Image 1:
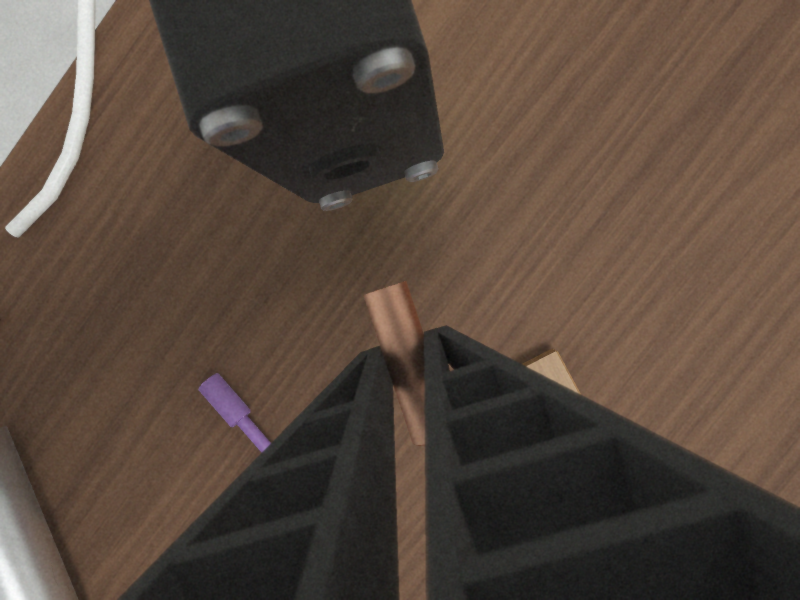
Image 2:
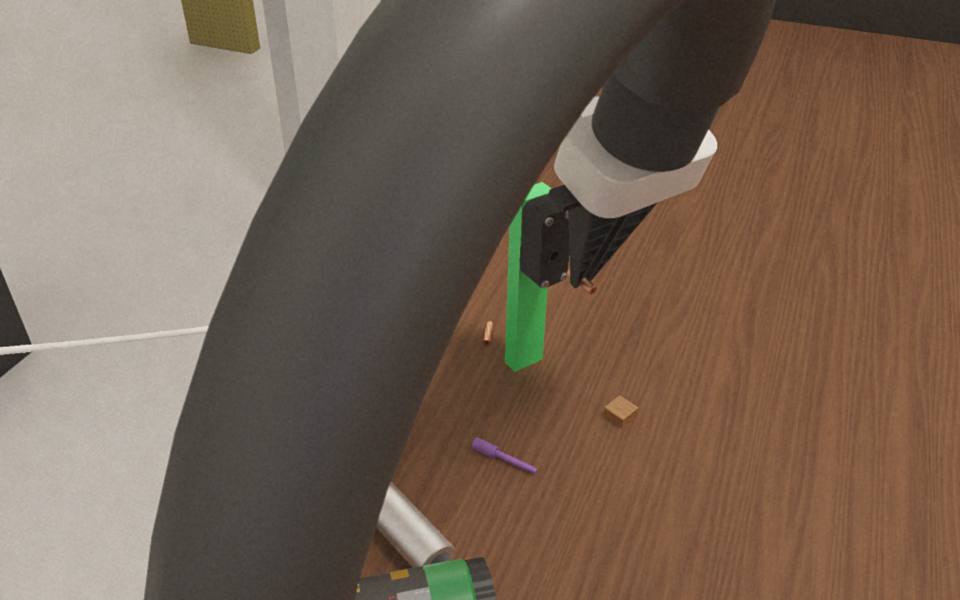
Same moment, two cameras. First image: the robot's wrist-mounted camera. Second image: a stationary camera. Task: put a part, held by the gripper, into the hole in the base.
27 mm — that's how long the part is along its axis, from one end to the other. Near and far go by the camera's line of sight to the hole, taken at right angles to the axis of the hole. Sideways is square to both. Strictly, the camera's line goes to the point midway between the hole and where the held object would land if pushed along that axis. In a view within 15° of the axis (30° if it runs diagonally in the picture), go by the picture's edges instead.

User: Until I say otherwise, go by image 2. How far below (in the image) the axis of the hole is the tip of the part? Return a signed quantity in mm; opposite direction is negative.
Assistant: 1.7
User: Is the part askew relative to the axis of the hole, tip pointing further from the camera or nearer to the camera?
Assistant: nearer
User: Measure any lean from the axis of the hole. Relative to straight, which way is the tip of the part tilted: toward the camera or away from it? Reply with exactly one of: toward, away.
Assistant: toward
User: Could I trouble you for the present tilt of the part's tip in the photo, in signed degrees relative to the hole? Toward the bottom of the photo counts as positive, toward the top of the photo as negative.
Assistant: -2°
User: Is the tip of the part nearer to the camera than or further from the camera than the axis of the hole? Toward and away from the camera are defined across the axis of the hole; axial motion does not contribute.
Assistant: further
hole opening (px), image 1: x=347, y=170
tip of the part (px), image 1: x=384, y=287
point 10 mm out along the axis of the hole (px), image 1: x=365, y=227
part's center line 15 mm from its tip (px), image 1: x=412, y=371
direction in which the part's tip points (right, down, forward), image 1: [-0.32, -0.95, -0.04]
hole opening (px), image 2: x=554, y=255
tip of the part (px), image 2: x=570, y=271
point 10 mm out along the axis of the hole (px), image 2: x=562, y=262
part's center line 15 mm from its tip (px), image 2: x=583, y=282
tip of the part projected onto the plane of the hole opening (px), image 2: x=554, y=258
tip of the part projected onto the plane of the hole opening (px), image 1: x=348, y=173
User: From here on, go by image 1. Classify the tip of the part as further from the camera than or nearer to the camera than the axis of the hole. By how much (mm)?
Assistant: 2.2 mm further
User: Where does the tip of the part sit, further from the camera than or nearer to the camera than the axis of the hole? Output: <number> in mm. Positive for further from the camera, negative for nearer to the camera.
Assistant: 2.2
